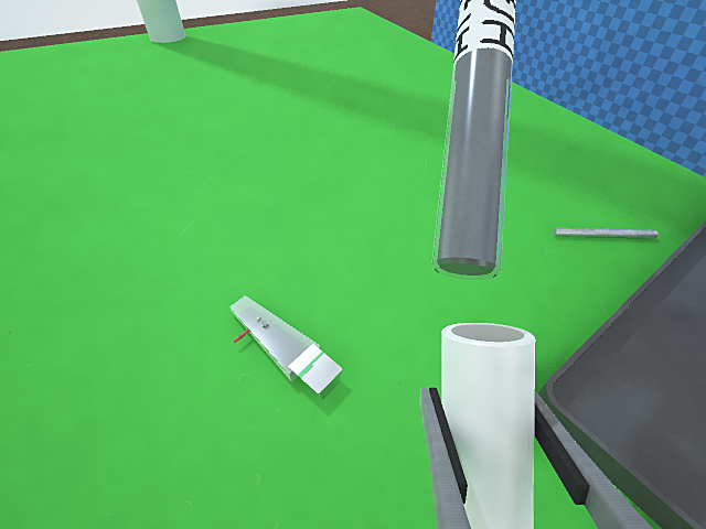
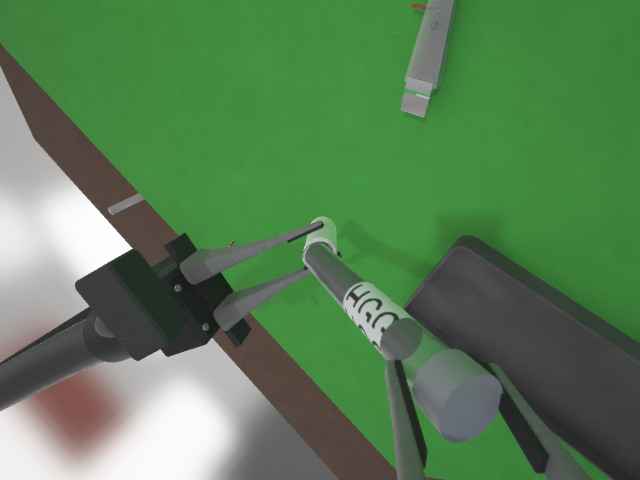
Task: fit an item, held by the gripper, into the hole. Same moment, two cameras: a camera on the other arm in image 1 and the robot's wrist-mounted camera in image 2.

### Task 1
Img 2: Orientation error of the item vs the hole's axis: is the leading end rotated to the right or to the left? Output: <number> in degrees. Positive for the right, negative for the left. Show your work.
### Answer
Leading end at (315, 254)
50 mm back along its center line: (355, 294)
If it were straight, that would be at (308, 298)
The difference has a component of 46.6 px to the right
At about 2.6 px/mm, that's 46.6 / 2.6 = 17.9 mm
Its tail end leans asin(17.9 / 50) = 21° that way, so its leading end points to the left
Answer: -21
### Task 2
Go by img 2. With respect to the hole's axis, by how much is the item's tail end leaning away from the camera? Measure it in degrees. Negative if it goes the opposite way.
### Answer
-3
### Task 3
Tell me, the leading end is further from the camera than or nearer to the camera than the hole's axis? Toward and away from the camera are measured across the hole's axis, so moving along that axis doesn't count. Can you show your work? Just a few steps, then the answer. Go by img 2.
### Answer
Img 2: leading end at (315, 254), hole at (320, 254)
Img 1: leading end at (465, 272), hole at (486, 332)
Let g be the gap along the axis, d the offset away from img 2's camera, and s the offset to the right in img 2
s ≈ -2.6 mm
In img 2 it looks 0.7 mm out along the axis: 0.33 g + 0.94 d + 0.02 s = 0.7
In img 1 it looks 12.7 mm out along the axis: 0.97 g - 0.07 d + 0.23 s = 12.7
Solving: g = 13.4 mm, d = -3.9 mm
Answer: Nearer
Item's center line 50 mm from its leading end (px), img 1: (480, 86)
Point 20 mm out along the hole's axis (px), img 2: (318, 267)
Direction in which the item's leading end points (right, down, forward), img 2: [-0.33, -0.25, 0.91]
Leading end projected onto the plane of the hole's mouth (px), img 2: (316, 247)
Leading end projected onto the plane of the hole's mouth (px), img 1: (464, 332)
